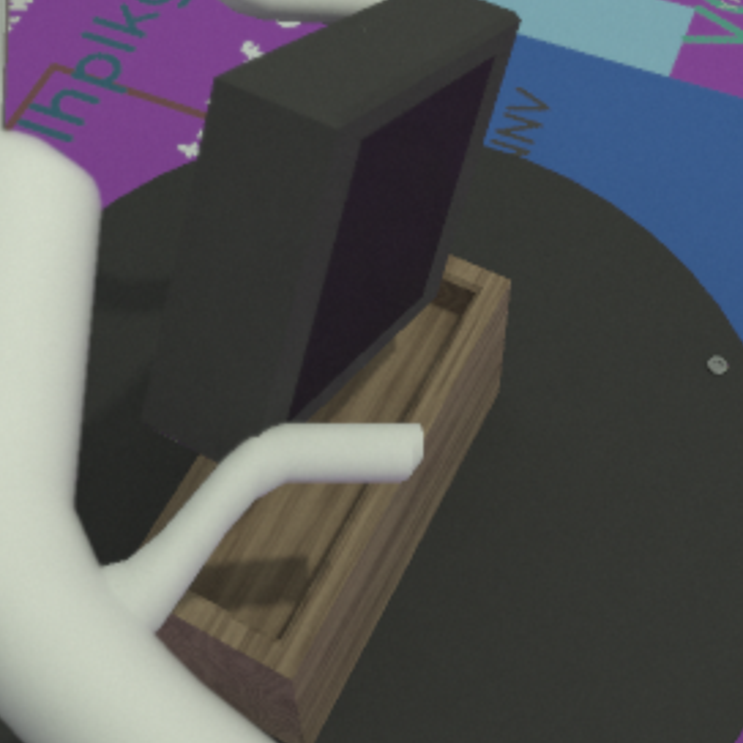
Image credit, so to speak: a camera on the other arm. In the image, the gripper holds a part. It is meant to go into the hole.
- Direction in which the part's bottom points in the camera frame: [-0.22, 0.88, 0.41]

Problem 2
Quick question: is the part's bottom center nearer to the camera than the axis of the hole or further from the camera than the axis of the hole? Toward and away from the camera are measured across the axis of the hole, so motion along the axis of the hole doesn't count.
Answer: Nearer

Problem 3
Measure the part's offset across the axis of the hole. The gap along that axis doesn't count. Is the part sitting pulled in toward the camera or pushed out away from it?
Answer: Pulled in toward the camera, 2.5 mm.
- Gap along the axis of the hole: 26.4 mm
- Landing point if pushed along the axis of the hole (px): (312,437)
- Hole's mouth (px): (326,421)

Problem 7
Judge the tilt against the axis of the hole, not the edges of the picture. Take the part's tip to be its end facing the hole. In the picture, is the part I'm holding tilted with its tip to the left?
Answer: Yes

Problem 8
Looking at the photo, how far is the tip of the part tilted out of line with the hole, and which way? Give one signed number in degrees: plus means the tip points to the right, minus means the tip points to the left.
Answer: -18°
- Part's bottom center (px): (303,358)
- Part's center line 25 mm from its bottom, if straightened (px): (293,267)

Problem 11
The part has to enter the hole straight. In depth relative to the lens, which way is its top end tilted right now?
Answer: Away from the lens

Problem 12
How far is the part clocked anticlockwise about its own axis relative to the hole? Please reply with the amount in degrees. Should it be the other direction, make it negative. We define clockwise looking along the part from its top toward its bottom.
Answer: -1

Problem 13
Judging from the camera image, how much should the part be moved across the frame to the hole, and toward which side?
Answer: 2.5 mm toward the right

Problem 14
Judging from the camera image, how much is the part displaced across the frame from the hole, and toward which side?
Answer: 2.5 mm toward the left
